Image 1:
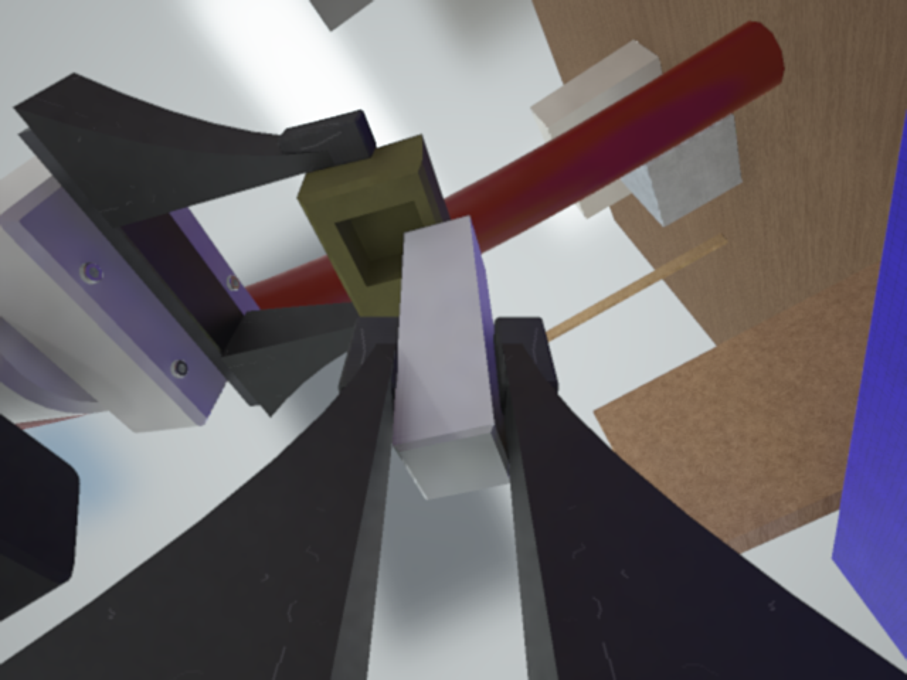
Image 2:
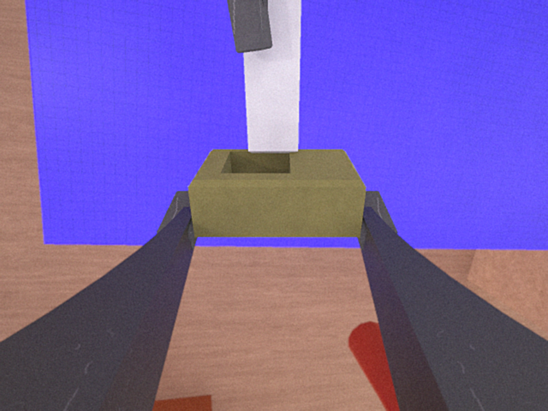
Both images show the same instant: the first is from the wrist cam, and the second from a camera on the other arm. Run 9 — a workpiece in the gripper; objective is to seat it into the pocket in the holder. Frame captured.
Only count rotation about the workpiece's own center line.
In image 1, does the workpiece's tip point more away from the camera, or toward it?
away
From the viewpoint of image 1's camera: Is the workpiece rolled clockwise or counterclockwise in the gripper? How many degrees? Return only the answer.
counterclockwise, 16°
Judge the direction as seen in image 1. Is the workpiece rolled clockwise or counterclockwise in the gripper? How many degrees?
counterclockwise, 16°
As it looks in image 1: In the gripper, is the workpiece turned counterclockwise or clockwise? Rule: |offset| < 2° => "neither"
counterclockwise
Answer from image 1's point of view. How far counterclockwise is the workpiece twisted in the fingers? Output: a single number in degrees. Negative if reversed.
+16
